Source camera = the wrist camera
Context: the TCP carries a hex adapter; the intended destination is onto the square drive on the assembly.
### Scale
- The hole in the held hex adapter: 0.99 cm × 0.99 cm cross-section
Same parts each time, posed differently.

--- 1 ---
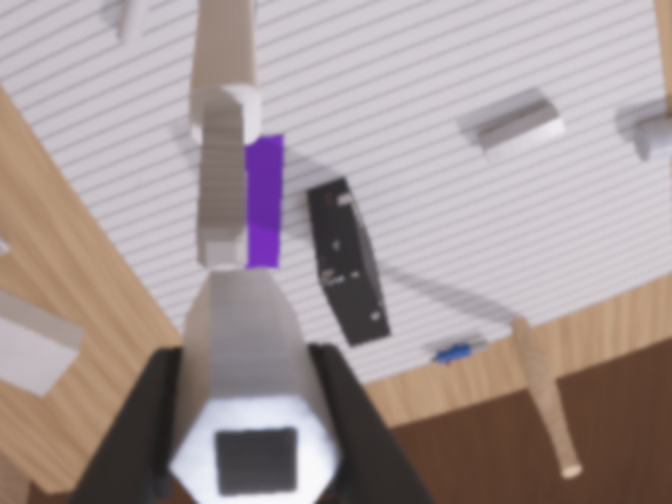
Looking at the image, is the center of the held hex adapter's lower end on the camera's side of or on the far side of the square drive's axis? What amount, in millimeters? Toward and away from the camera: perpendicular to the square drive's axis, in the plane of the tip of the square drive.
Far side, 3.8 mm

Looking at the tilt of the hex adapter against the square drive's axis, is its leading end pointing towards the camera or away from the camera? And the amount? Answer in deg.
Away, 25.7 deg

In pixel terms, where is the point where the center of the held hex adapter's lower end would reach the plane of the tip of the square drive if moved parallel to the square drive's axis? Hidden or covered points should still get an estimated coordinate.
(239,268)

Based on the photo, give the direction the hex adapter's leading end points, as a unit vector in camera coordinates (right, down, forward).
[-0.05, -0.14, 0.99]

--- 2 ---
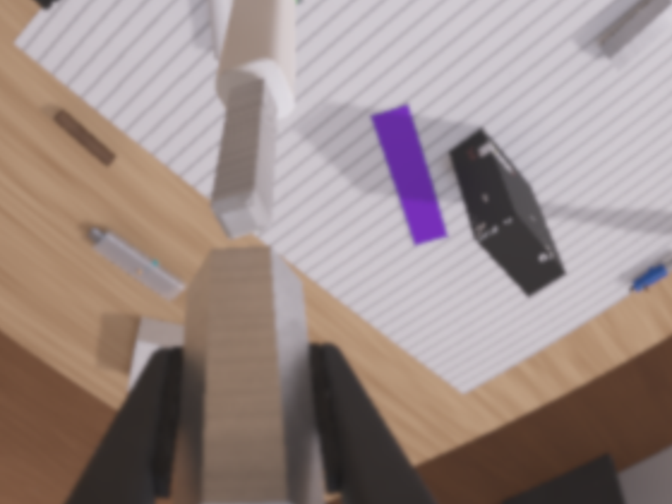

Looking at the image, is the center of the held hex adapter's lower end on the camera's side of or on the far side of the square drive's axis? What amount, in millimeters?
Far side, 0.5 mm

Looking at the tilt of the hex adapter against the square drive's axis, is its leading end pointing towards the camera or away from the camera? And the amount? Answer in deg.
Away, 2.2 deg

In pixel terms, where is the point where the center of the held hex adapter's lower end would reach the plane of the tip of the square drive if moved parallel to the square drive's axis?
(249,225)

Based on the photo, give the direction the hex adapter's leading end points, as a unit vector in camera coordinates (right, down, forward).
[-0.01, -0.52, 0.85]

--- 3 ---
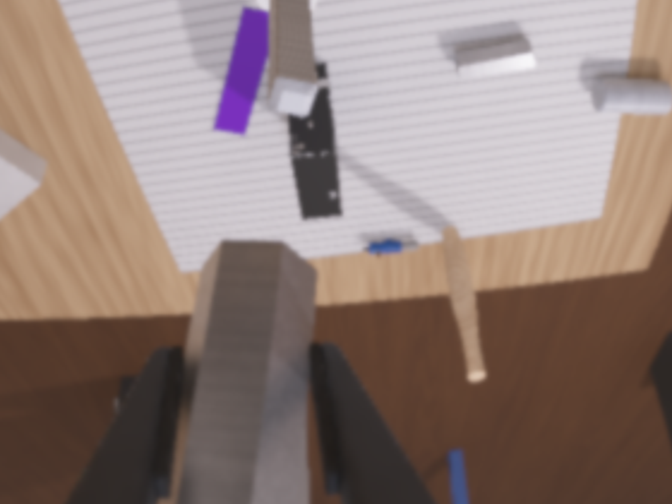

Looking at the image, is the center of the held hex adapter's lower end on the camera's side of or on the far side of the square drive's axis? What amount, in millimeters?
Camera's side, 7.2 mm

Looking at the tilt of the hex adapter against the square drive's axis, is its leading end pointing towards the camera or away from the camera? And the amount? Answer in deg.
Towards, 6.0 deg

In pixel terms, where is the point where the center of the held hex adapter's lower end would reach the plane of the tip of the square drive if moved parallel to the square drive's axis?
(263,77)

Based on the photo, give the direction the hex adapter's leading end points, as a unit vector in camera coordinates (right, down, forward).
[0.12, -0.76, 0.64]

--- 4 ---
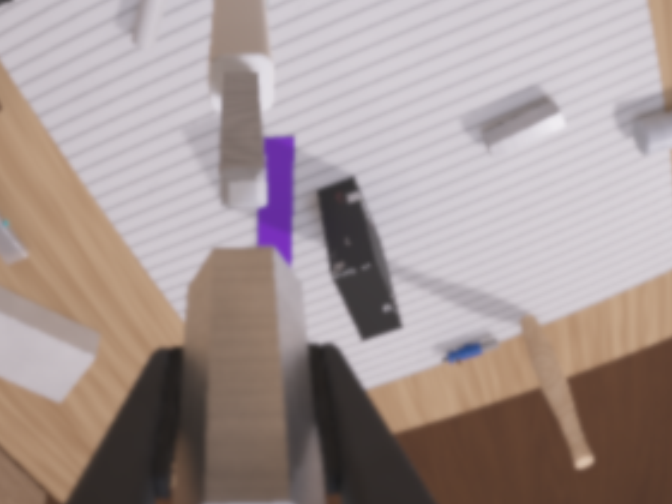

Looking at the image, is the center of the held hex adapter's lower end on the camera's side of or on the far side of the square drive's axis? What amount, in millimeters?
0.0 mm

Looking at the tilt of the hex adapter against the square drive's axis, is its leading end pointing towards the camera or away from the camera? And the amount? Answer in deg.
0.0 deg

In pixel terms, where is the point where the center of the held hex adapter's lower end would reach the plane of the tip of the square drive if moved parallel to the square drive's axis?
(242,193)

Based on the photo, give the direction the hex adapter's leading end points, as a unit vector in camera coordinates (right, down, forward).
[-0.01, -0.52, 0.85]
